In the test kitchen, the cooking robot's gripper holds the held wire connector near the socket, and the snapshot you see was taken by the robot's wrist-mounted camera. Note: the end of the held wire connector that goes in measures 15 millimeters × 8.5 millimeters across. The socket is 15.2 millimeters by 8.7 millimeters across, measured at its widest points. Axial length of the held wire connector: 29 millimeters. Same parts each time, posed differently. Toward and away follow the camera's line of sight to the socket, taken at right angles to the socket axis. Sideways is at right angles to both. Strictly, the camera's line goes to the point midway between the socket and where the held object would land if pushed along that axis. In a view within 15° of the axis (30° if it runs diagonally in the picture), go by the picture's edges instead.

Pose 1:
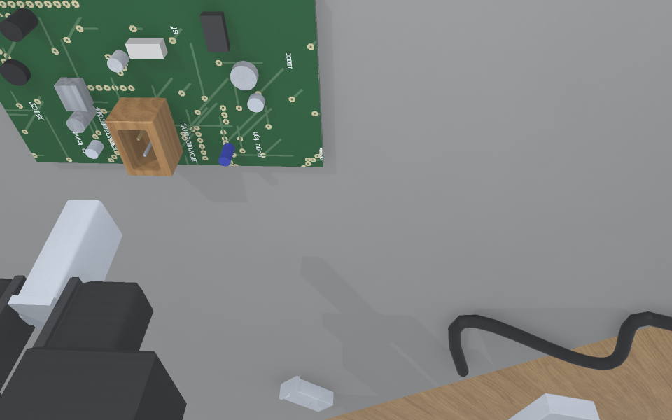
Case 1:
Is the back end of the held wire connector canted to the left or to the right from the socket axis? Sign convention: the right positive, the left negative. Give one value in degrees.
3.7

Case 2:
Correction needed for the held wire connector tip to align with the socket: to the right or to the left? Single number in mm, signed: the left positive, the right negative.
-1.3

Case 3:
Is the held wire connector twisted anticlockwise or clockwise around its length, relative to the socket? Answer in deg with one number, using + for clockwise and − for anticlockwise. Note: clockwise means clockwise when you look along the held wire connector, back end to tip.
0.1
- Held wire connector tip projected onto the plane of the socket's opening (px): (133, 151)
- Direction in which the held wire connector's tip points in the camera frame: [0.05, -0.78, 0.62]

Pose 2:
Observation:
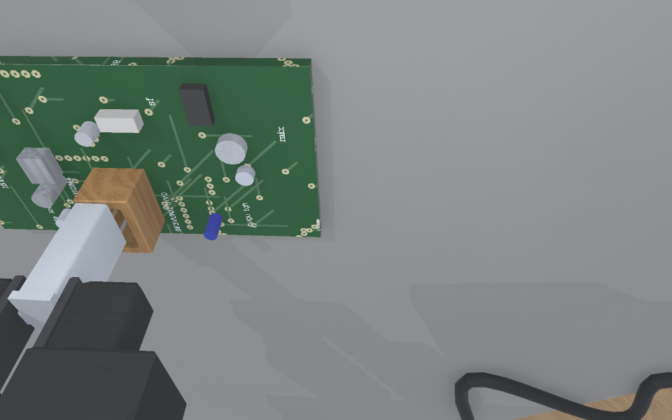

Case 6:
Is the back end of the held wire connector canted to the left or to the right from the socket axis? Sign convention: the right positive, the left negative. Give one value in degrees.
-0.9

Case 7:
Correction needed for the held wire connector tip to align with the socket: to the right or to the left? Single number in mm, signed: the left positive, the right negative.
-3.3

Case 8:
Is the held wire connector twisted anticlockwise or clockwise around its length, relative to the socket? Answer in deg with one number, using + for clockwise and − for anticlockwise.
0.0
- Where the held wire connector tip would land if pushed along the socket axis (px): (102, 222)
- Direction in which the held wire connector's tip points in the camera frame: [0.07, -0.72, 0.69]

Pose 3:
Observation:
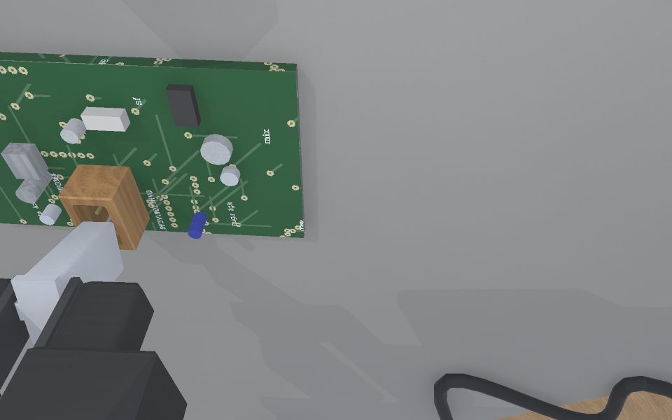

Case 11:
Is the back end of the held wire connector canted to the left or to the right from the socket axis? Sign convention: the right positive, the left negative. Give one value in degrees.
-9.5

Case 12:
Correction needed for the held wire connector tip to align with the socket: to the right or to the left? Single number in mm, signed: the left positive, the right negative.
3.4

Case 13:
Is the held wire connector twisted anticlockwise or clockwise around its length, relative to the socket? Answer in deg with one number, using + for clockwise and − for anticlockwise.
-1.3
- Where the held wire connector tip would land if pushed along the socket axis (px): (107, 238)
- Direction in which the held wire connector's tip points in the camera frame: [0.00, -0.42, 0.91]

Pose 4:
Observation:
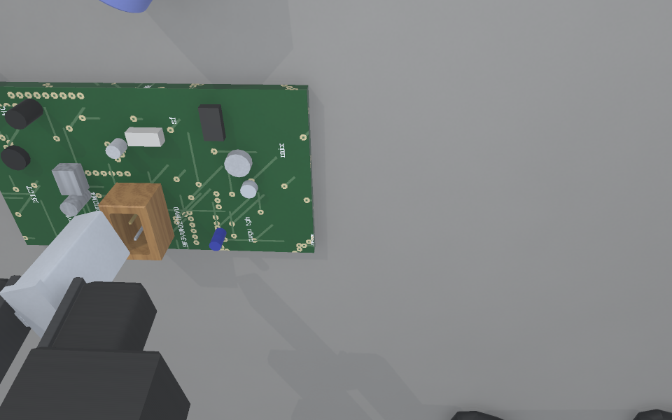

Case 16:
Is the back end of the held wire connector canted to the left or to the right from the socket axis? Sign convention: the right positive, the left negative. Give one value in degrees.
-0.5

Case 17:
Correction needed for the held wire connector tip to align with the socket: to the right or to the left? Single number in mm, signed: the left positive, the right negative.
-5.8

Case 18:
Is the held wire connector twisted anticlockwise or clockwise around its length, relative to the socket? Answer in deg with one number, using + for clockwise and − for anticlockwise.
-16.0
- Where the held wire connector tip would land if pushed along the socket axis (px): (121, 210)
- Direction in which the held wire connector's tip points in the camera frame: [0.05, -0.56, 0.82]

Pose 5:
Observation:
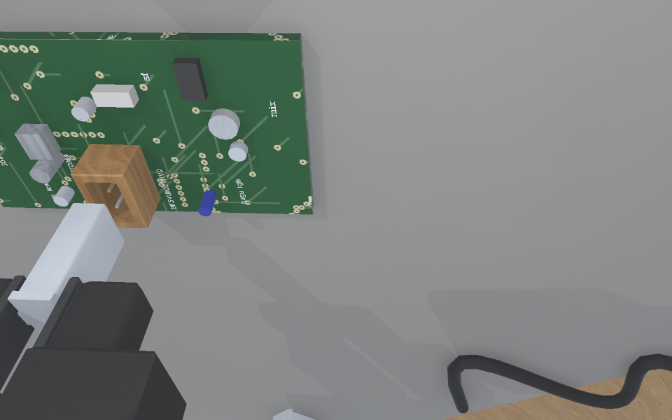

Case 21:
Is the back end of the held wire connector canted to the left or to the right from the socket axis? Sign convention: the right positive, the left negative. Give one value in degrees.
0.0

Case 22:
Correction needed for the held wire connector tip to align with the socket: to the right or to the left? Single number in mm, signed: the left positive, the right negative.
0.0

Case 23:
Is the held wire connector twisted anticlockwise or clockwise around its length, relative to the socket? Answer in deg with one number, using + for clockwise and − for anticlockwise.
0.0
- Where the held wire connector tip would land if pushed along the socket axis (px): (110, 203)
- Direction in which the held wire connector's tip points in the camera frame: [0.05, -0.72, 0.69]

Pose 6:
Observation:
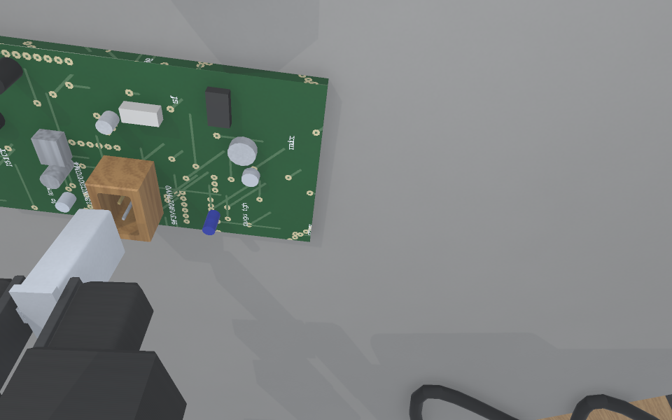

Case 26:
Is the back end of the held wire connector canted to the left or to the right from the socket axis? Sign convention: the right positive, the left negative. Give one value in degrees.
-2.8

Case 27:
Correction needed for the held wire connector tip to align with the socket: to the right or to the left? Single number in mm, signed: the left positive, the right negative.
-1.6

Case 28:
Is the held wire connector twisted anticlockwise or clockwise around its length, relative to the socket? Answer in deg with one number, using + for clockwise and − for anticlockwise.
-6.1
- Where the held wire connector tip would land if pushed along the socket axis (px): (113, 213)
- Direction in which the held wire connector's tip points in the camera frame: [0.04, -0.62, 0.79]
